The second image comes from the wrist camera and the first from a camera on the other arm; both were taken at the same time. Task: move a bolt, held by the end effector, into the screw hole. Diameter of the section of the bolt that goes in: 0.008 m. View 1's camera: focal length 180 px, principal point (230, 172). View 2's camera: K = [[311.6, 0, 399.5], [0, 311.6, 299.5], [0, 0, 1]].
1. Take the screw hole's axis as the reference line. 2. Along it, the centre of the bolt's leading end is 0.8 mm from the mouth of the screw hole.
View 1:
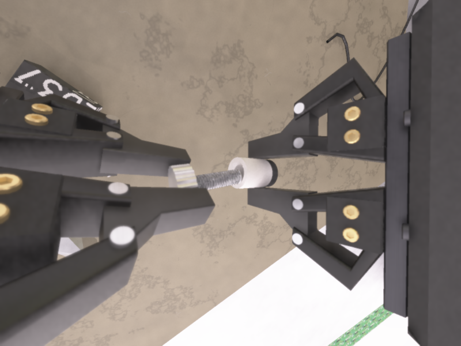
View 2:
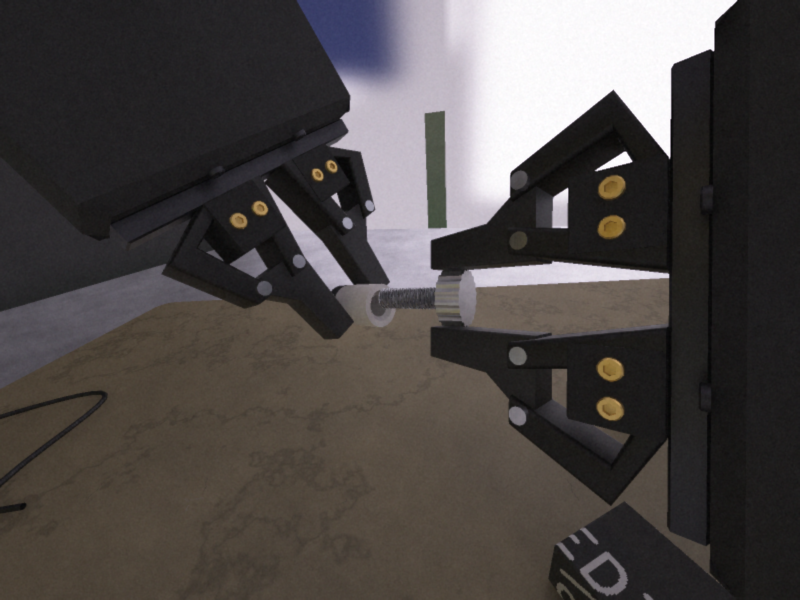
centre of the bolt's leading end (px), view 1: (237, 176)
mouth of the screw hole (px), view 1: (236, 172)
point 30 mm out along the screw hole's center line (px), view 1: (182, 172)
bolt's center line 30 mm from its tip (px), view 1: (180, 186)
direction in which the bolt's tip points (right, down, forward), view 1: [0.86, -0.14, 0.49]
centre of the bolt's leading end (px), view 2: (383, 298)
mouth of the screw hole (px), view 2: (381, 305)
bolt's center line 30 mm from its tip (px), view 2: (459, 298)
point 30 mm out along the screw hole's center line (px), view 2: (448, 306)
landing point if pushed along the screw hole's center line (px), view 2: (382, 298)
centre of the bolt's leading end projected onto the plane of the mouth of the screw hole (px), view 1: (239, 176)
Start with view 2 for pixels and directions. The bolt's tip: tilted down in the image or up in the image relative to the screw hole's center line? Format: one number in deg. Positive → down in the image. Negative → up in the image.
0.3
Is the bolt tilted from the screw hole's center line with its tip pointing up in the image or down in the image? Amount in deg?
down, 0.3 degrees
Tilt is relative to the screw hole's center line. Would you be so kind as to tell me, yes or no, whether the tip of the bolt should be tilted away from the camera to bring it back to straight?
Yes
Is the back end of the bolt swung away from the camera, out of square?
Yes
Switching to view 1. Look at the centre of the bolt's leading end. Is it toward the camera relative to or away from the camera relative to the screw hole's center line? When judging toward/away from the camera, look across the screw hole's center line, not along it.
toward
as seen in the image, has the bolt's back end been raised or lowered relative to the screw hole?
it's been lowered.
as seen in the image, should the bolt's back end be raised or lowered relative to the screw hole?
it should be raised.
